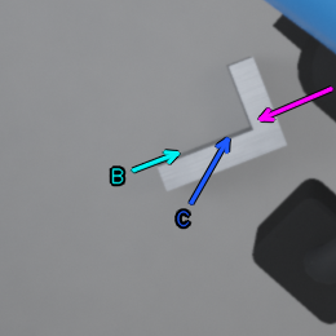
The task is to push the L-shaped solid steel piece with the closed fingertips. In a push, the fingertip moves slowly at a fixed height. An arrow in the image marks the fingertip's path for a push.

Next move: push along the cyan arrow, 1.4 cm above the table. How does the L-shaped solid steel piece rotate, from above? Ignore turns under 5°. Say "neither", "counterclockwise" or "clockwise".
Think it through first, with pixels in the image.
The push goes from (133, 170) to (177, 153).
In the image, it goes mostly right.
The center of mass is at (231, 132).
The push's line passes through the center of mass.
Pushing right, through the center of mass, slides it with almost no turn.
Answer: neither
